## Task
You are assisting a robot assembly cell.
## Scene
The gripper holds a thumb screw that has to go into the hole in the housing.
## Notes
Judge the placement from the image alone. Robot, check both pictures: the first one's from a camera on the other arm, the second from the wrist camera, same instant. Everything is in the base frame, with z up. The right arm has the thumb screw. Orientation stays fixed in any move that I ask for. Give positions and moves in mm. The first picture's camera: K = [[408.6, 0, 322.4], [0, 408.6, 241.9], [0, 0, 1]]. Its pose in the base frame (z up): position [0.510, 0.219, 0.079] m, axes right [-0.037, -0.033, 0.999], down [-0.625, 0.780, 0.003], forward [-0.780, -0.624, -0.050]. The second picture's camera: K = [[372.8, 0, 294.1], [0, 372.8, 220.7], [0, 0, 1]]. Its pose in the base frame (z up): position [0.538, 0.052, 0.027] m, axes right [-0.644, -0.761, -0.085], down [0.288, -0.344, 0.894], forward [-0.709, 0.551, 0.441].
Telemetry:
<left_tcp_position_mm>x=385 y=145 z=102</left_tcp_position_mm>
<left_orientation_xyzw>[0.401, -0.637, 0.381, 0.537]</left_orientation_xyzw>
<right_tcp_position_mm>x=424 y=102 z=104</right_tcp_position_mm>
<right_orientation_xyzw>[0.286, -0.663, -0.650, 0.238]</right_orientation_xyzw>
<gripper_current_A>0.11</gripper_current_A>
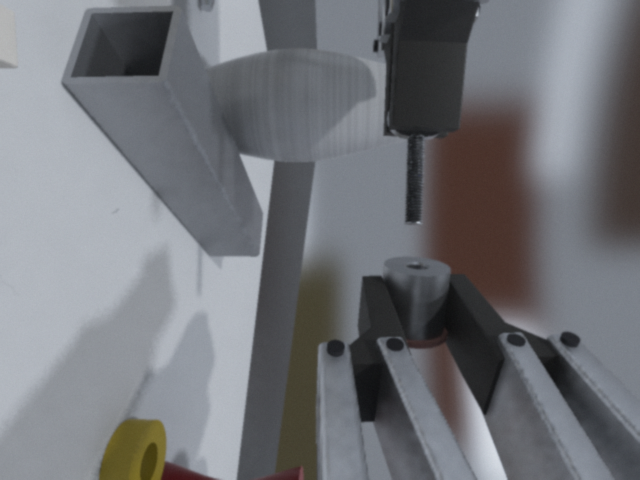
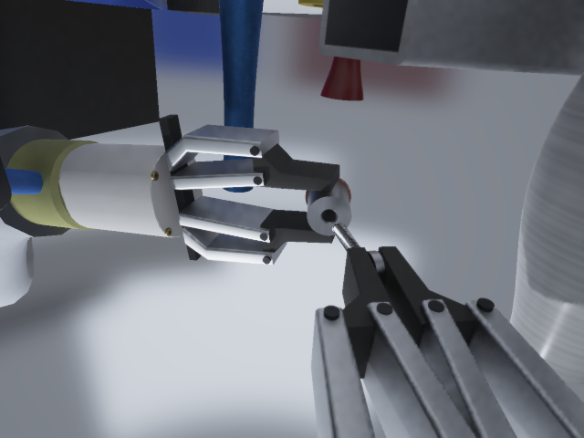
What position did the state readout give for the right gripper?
x=424 y=102 z=104
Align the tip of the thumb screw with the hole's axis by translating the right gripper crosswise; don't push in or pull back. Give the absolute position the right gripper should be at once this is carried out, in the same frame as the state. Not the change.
x=426 y=105 z=106
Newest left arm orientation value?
[0.401, -0.637, 0.381, 0.537]
